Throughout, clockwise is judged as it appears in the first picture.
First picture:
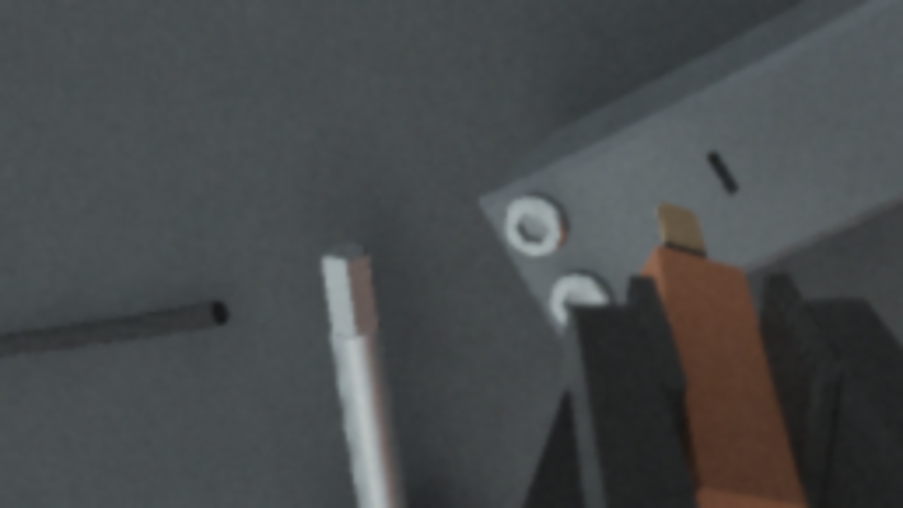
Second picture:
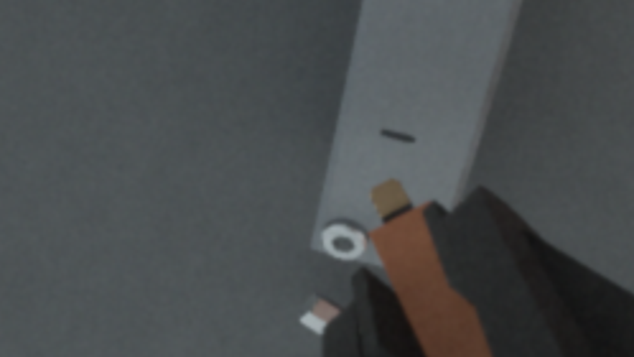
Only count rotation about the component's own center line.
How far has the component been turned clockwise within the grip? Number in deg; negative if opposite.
20
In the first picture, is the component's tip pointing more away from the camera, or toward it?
away
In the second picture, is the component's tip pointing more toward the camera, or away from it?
away
